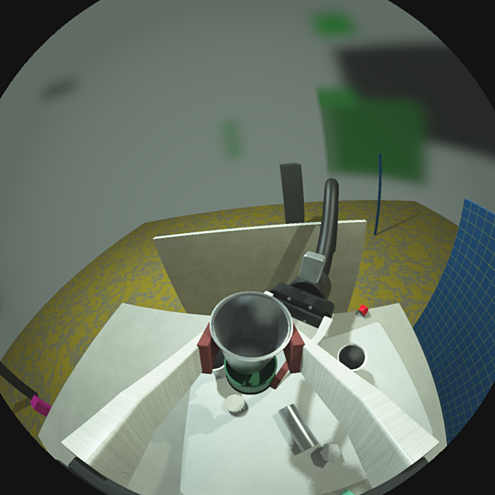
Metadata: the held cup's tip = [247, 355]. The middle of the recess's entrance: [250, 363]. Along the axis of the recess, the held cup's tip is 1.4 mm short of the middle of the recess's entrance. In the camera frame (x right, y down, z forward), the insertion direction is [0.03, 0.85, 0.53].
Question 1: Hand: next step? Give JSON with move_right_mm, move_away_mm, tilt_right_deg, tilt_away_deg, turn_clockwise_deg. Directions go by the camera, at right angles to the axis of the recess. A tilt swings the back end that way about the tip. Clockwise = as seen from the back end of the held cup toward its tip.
{"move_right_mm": 2.7, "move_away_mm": -7.4, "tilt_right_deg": -4, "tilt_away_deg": 1, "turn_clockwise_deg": 0}
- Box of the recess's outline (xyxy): [225, 342, 275, 385]
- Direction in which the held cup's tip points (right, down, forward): [-0.03, 0.84, 0.55]
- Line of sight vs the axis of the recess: 20°
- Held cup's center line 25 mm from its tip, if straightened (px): [246, 343]
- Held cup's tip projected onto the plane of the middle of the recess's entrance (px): [247, 355]
